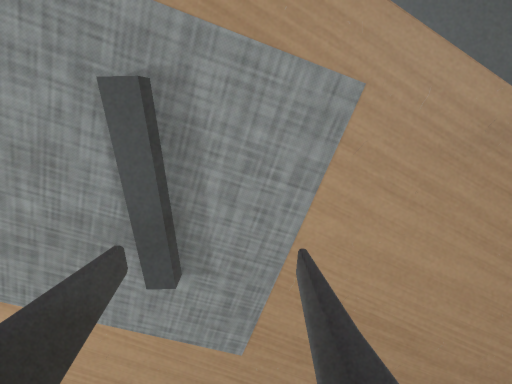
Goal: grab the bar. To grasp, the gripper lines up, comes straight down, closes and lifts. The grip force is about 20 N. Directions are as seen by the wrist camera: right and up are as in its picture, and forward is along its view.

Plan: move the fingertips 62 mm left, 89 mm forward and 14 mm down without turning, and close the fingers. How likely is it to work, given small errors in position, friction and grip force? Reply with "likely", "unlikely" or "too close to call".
too close to call
